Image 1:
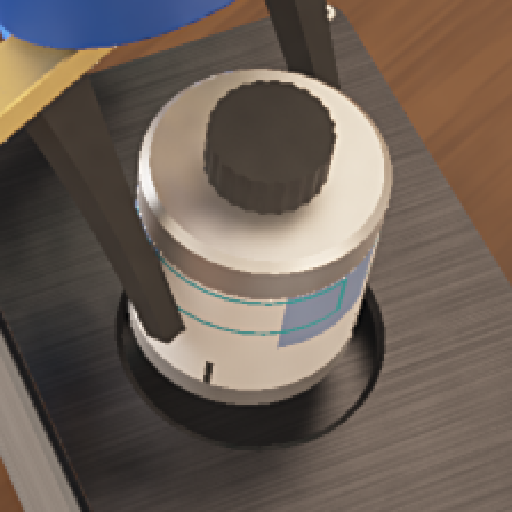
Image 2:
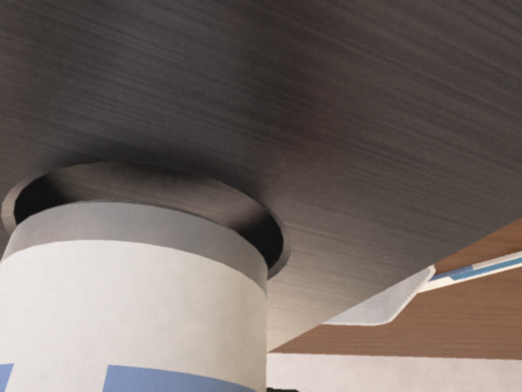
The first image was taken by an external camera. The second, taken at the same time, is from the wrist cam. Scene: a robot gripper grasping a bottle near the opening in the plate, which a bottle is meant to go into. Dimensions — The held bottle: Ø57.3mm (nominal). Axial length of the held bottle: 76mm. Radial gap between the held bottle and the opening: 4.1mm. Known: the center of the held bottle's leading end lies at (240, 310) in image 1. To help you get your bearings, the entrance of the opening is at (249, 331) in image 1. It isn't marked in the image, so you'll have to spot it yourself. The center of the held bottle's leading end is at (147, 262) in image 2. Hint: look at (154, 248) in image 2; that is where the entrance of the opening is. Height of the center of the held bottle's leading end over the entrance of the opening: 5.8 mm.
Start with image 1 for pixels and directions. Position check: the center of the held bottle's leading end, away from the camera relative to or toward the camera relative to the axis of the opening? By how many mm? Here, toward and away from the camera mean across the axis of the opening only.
2.2 mm away
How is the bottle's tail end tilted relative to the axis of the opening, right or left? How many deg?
0.1° left
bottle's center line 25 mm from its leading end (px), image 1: (249, 257)
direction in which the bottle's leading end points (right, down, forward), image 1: [0.03, 0.48, 0.87]
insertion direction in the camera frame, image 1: [0.03, 0.48, 0.87]
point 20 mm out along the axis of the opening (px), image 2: (140, 327)
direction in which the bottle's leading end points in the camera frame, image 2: [0.02, -0.82, 0.57]
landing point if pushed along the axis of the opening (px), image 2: (151, 240)
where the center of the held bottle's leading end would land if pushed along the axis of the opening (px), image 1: (238, 322)
